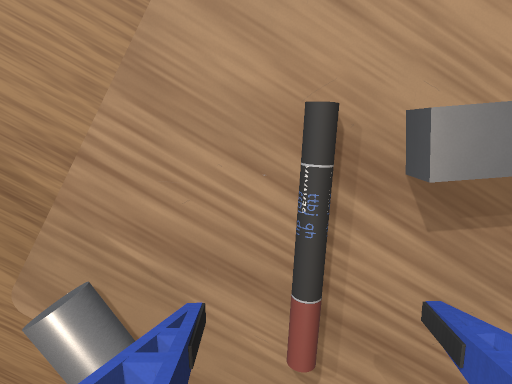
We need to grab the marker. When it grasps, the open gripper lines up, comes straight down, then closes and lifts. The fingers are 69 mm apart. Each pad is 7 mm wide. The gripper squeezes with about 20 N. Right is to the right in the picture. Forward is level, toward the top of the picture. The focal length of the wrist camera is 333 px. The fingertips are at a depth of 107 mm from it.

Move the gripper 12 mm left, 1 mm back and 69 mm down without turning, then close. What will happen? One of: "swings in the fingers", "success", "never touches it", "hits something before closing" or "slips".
success

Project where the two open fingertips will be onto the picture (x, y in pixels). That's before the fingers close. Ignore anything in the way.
(203, 242) and (335, 240)
